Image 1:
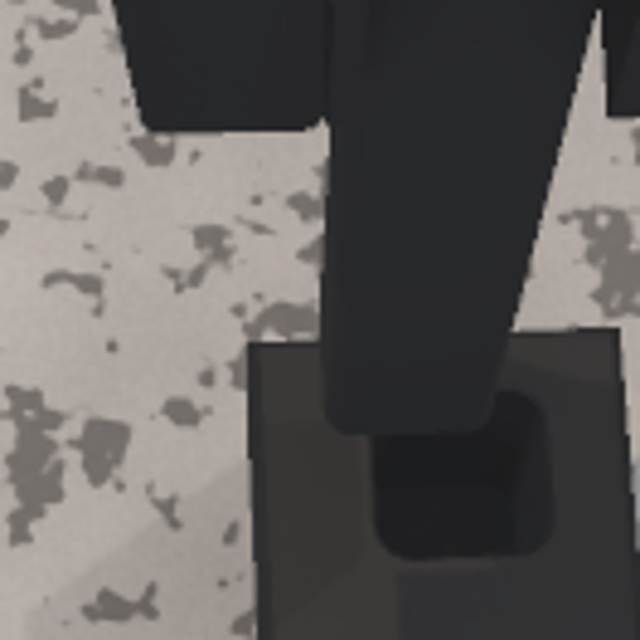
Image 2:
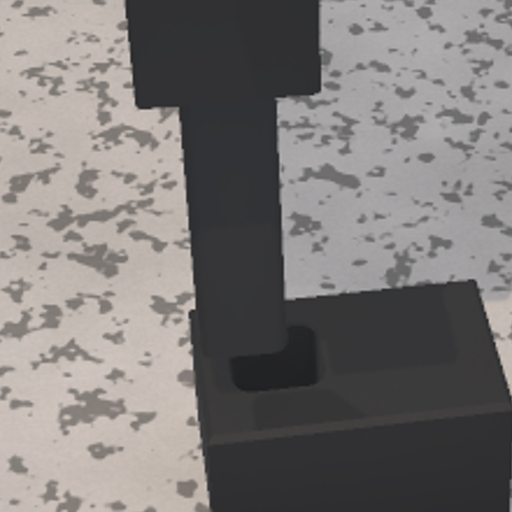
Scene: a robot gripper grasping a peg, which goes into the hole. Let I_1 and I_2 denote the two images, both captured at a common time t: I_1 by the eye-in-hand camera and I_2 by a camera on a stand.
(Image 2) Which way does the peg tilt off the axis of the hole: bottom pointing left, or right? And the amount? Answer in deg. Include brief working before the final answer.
Bottom at [241, 326]
30 mm back along its center line: [230, 168]
If it were straight, that would be at [230, 168]
The difference has a component of 0.0 px left
At about 7.1 px/mm, that's 0.0 / 7.1 = 0.0 mm
Its upper end leans asin(0.0 / 30) = 0° that way
Answer: 0°

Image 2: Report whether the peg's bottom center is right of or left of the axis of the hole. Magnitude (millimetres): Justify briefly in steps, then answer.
Bottom at [241, 326], hole at [275, 356]
Gap along the axis ≈ 11.5 mm
Pushed straight in, it lands at [244, 381]
Its miss has a component of 31.8 px left
Scale that way ≈ 6.41 px/mm
Offset = 31.8 / 6.41 = 5.0 mm
Answer: Left, 5.0 mm

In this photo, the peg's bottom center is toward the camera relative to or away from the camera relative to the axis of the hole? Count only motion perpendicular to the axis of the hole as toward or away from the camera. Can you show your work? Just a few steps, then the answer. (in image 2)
Image 2: bottom at [241, 326], hole at [275, 356]
Image 1: bottom at [405, 354], hole at [460, 471]
Let g be the gap along the axis, d the offset away from image 2's camera, and s the offset to the right in image 2
s ≈ -5.0 mm
In image 2 it looks 4.7 mm out along the axis: 0.73 g + 0.68 d + 0.01 s = 4.7
In image 1 it looks -6.3 mm across the axis (right is positive): 0.98 d + 0.22 s = -6.3
Solving: g = 11.4 mm, d = -5.3 mm
Answer: Toward
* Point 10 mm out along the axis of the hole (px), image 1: [472, 424]
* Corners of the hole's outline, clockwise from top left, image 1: [369, 393], [540, 386], [553, 551], [379, 558]
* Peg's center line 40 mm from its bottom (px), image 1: [448, 76]
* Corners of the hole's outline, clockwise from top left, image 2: [225, 331], [313, 321], [326, 382], [235, 392]
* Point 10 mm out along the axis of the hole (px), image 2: [272, 308]
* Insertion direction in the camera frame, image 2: [0.00, 0.74, 0.67]
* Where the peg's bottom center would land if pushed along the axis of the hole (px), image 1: [395, 412]
